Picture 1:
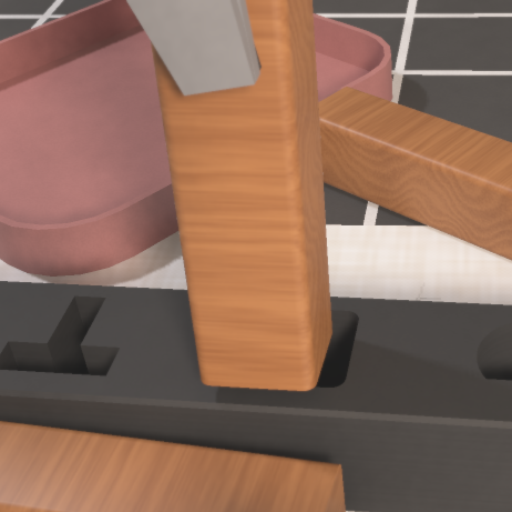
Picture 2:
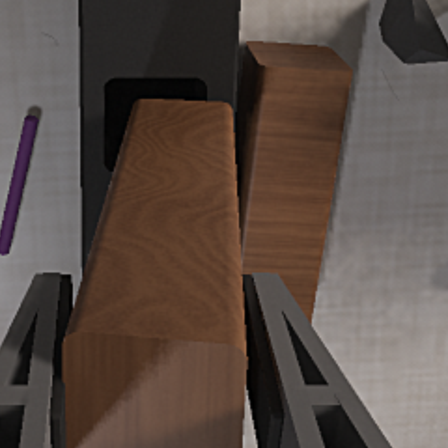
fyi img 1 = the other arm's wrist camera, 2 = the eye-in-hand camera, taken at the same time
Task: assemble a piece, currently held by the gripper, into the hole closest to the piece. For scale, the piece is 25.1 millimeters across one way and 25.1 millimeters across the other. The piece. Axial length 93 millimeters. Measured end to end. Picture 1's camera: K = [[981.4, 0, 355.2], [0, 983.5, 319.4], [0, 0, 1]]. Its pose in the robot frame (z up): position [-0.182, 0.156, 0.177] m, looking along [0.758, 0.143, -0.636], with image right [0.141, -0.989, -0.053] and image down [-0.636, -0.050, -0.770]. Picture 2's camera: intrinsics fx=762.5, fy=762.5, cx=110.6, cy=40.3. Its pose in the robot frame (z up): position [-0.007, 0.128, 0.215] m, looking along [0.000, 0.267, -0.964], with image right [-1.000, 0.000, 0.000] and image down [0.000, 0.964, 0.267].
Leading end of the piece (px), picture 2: (181, 146)
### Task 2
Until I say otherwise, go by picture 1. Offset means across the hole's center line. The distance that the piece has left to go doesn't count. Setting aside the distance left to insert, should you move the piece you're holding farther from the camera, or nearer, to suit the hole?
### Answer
Farther
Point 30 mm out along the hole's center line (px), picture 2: (162, 177)
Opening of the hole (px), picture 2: (154, 126)
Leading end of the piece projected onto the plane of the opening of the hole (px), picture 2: (180, 142)
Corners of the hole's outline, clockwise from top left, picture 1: (251, 306), (360, 311), (343, 388), (225, 381)
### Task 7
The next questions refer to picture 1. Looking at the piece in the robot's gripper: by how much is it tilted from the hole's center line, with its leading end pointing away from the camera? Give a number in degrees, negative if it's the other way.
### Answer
-7.3
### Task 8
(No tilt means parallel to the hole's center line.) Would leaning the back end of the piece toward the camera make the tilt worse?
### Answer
No
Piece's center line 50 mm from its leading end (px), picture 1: (246, 140)
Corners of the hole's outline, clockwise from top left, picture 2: (103, 77), (207, 77), (204, 173), (103, 173)
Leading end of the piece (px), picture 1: (268, 354)
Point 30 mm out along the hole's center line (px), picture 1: (282, 236)
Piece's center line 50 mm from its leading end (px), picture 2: (170, 250)
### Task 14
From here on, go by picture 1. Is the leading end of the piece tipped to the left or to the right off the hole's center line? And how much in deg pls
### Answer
Left, 1.9°
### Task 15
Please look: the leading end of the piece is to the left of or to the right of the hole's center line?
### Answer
Left
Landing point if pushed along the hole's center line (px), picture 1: (270, 364)
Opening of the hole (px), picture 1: (295, 345)
